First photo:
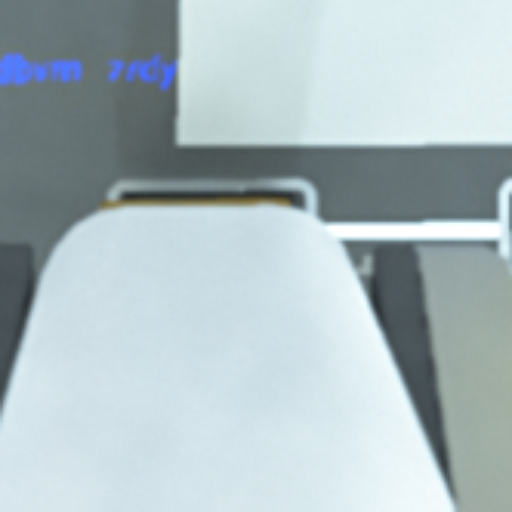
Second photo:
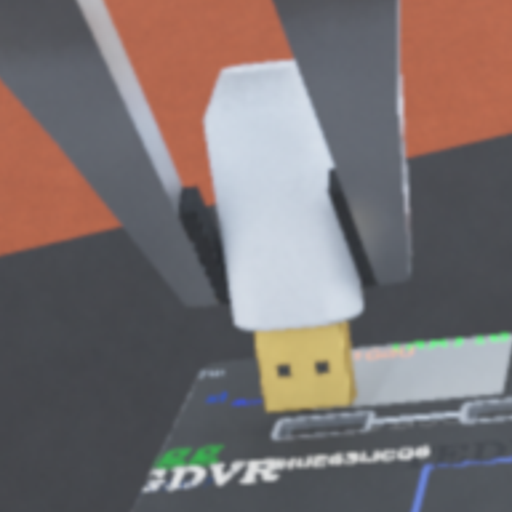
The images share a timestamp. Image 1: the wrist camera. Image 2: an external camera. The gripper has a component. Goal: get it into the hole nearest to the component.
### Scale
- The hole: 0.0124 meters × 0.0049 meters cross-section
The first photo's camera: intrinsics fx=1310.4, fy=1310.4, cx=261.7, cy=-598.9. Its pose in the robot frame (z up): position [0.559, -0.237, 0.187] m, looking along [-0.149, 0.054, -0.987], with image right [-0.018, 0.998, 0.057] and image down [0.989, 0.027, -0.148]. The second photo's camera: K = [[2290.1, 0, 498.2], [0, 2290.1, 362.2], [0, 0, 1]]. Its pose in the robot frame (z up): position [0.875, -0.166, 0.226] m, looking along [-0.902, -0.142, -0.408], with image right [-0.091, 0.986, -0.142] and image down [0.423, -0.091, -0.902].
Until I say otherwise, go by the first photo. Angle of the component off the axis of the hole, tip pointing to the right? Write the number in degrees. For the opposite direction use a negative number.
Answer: -1
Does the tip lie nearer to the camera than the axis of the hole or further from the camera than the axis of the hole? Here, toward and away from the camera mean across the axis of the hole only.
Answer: Nearer
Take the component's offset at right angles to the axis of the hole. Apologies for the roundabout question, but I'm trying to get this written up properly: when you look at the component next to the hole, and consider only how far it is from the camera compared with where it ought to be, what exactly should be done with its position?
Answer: Move it farther from the camera
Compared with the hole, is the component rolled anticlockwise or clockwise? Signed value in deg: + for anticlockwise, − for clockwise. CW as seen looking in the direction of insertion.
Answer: 0
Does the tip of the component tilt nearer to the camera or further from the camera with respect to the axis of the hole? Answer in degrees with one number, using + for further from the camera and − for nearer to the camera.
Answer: +10
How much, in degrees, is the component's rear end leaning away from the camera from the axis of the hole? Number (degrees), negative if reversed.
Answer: -10
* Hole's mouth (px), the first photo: [211, 230]
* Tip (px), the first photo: [194, 239]
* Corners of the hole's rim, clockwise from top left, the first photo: [117, 190], [306, 189], [305, 270], [115, 272]
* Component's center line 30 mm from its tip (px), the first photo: [207, 452]
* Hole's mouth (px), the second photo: [323, 425]
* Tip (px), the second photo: [312, 404]
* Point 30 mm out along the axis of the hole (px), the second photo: [283, 221]
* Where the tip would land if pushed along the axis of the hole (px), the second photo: [315, 423]
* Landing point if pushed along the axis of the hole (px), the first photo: [194, 218]
